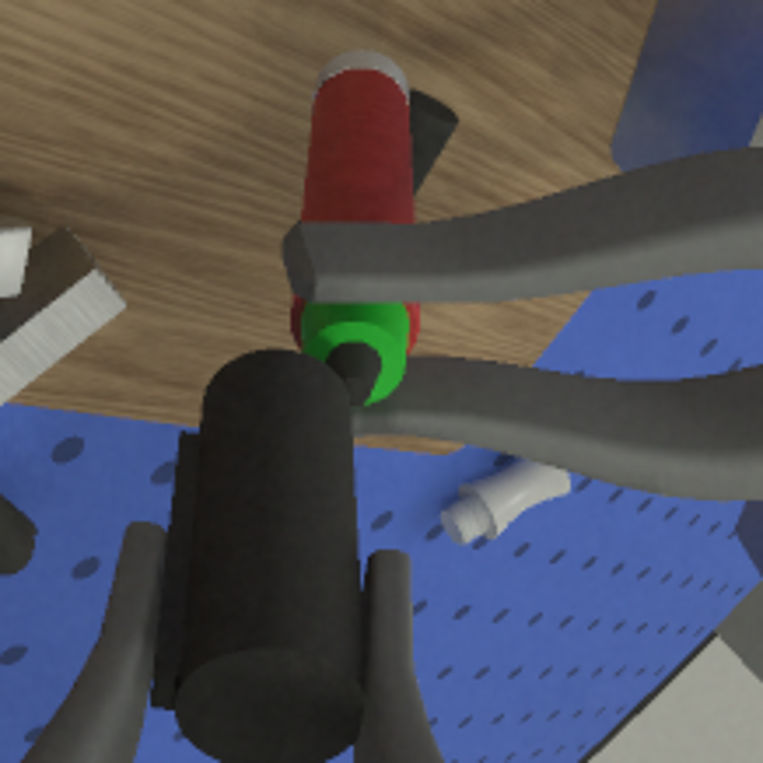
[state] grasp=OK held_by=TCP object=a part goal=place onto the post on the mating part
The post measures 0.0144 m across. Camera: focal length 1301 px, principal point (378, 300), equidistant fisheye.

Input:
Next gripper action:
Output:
Tilt the part's rear end 2.8° left, pivoting on its leading end. Shift the part 9.2 mm right and 1.2 mm closer to the camera. Then push it straight on.
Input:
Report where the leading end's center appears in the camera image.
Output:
(276, 408)
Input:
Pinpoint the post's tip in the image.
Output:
(353, 392)
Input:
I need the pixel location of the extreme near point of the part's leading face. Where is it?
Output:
(279, 347)
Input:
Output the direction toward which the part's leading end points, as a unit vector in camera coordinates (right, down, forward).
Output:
[-0.05, -0.53, 0.85]
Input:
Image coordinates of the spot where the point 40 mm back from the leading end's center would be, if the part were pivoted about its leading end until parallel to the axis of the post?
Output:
(251, 651)
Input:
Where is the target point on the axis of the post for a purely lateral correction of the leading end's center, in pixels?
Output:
(353, 406)
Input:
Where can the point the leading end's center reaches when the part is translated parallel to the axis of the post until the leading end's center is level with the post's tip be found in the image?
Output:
(278, 394)
